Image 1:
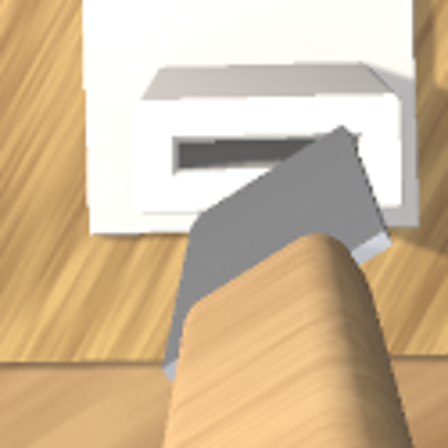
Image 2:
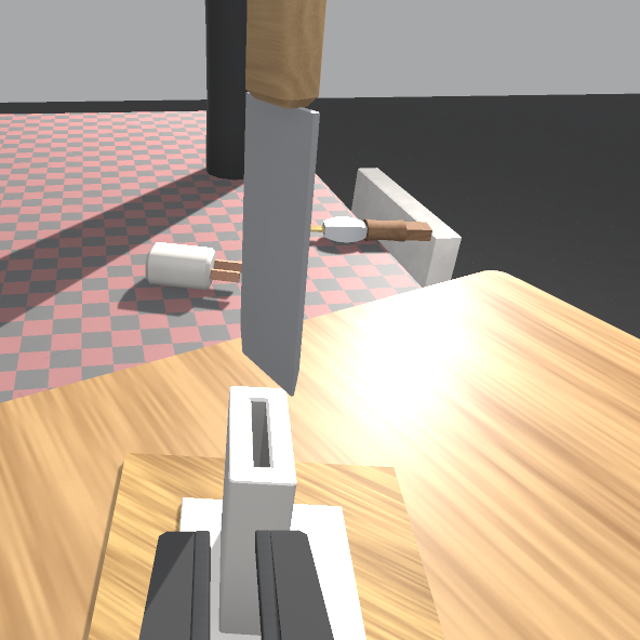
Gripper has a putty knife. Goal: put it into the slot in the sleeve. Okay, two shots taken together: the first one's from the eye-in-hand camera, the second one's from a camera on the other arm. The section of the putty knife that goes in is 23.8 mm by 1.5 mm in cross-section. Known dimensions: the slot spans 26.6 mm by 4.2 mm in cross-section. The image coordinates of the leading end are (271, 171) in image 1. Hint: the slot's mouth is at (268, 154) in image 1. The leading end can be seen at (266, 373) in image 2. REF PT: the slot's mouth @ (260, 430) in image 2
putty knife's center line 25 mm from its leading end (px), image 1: (273, 211)
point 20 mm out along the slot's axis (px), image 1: (271, 175)
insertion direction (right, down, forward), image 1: [0.04, 0.00, 1.00]
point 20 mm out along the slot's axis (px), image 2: (266, 369)
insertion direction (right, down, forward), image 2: [-0.02, 0.86, 0.52]
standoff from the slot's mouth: 18.9 mm
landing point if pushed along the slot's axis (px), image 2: (261, 430)
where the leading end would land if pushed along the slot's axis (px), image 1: (268, 152)
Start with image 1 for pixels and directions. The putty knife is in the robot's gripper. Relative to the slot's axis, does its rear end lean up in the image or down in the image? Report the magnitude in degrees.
2.2° down
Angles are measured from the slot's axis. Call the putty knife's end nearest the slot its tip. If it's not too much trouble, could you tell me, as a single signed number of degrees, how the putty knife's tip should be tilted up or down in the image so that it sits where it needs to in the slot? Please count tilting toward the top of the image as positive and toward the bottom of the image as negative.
-2.2°
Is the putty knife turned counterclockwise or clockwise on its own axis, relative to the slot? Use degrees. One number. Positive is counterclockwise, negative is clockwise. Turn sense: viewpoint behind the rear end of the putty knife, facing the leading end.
+31.0
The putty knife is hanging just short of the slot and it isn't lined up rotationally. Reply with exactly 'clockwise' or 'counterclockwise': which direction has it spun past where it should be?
counterclockwise
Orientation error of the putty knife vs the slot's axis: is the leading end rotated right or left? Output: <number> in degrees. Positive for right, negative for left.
+0.9
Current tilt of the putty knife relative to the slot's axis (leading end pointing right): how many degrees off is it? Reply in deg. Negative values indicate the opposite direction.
+0.9
